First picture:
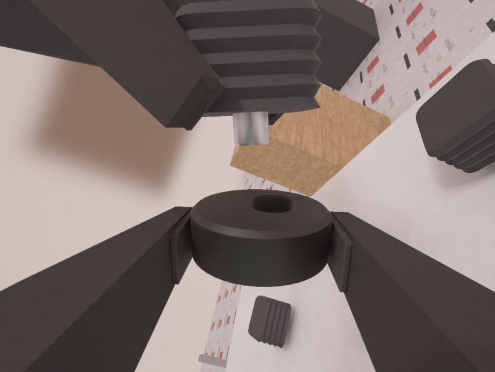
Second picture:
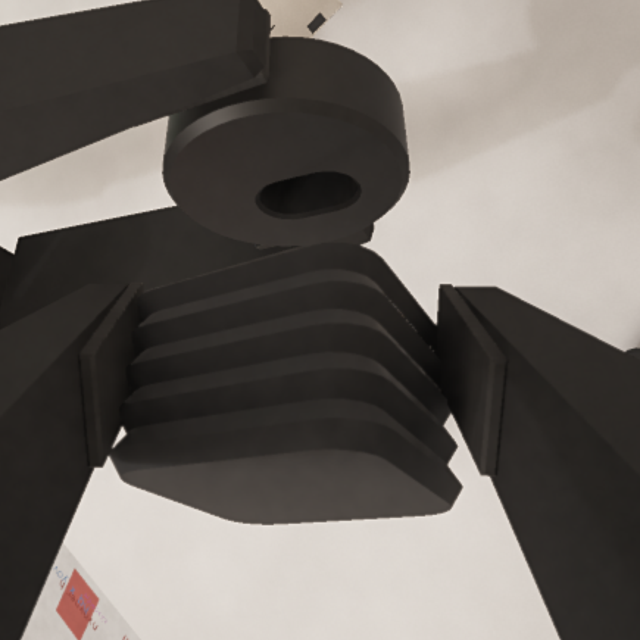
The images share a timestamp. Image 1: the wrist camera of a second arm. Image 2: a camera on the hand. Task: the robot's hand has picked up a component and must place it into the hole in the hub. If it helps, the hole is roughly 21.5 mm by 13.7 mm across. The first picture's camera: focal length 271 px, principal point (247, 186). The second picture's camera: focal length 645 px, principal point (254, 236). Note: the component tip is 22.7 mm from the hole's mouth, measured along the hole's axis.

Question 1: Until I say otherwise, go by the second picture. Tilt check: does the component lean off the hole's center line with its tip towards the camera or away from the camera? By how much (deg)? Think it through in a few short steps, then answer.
Tip at (294, 273)
30 mm back along its center line: (291, 433)
If it were straight, that would be at (295, 436)
The difference has a component of 2.9 px towards the camera
At about 1.5 px/mm, that's 2.9 / 1.5 = 1.9 mm
Its tail end leans asin(1.9 / 30) = 4° that way, so its tip points away from the camera
So: away, 4°
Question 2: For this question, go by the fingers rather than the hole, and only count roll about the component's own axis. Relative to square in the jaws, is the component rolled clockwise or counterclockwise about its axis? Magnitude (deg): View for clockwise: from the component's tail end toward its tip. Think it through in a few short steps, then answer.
Across its tip, its midline runs from (251, 284) to (341, 261)
Square in the fingers, that would run from (243, 271) to (345, 274)
So it's rolled about 29° counterclockwise
So: counterclockwise, 29°
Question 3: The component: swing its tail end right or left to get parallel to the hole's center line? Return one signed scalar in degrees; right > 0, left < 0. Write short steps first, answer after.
Tip at (294, 273)
30 mm back along its center line: (291, 433)
If it were straight, that would be at (295, 436)
The difference has a component of 3.7 px left
At about 6.18 px/mm, that's 3.7 / 6.18 = 0.6 mm
Its tail end leans asin(0.6 / 30) = 1° that way, so its tip points right
So: 1
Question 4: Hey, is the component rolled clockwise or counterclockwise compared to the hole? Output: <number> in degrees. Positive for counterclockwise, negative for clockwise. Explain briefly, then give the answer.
Across its tip, its midline runs from (251, 284) to (341, 261)
Matched to the hole, that would run from (248, 281) to (343, 263)
So it's rolled about 6° counterclockwise
So: 6
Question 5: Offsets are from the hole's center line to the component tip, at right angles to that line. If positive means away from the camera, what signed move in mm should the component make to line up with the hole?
+8.2 mm
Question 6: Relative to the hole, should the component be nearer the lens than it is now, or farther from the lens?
Farther
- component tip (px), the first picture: (251, 143)
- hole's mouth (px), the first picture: (272, 202)
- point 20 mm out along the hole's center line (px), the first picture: (274, 151)
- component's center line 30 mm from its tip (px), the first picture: (247, 56)
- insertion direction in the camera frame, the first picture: [-0.02, 0.97, 0.24]
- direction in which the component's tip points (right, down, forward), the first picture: [0.05, 0.97, 0.23]
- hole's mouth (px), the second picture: (307, 196)
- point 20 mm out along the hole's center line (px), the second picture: (308, 280)
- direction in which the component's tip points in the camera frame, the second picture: [0.05, -0.83, 0.56]
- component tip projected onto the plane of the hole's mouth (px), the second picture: (294, 174)
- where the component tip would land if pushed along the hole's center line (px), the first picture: (250, 201)
